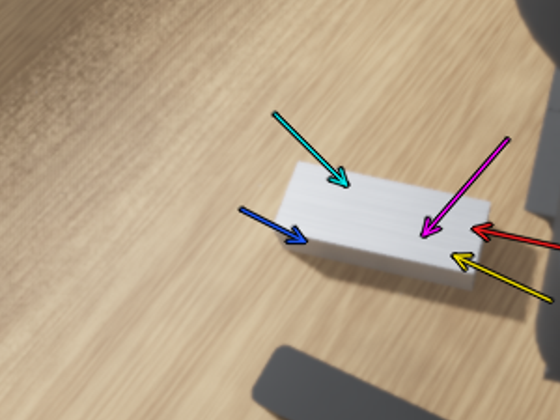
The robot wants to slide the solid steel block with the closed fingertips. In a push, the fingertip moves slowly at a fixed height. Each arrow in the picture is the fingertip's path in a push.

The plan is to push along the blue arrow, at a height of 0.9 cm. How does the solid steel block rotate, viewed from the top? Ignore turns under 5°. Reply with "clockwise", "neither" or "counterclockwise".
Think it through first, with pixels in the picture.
The push goes from (241, 209) to (304, 241).
In the picture, it goes mostly right.
The center of mass is at (384, 225).
The push's line passes below the center of mass.
Pushing right, below the center of mass, turns it counterclockwise.
Answer: counterclockwise
